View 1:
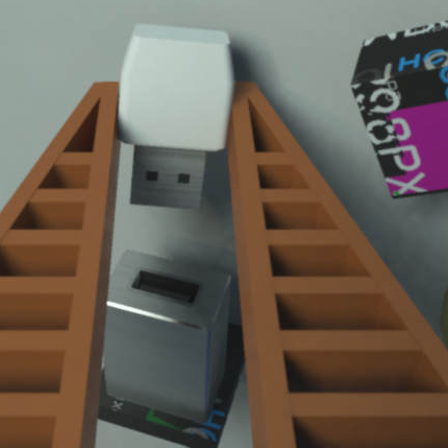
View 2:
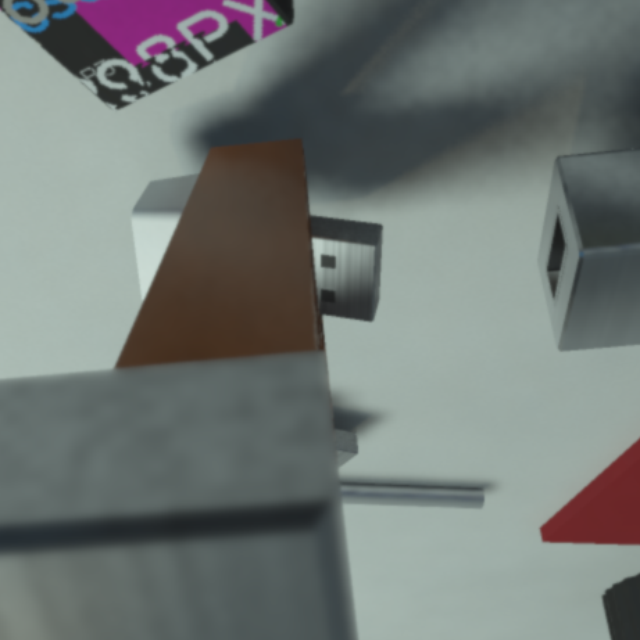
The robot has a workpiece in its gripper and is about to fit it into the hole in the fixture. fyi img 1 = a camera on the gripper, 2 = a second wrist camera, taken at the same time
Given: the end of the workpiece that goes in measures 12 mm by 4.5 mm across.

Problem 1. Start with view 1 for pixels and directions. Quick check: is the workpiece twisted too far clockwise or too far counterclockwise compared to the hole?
counterclockwise
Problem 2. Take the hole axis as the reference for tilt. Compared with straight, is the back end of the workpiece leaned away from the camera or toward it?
Away from the camera
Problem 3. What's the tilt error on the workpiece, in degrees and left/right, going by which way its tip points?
6° left
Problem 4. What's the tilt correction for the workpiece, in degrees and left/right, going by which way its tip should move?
6° right
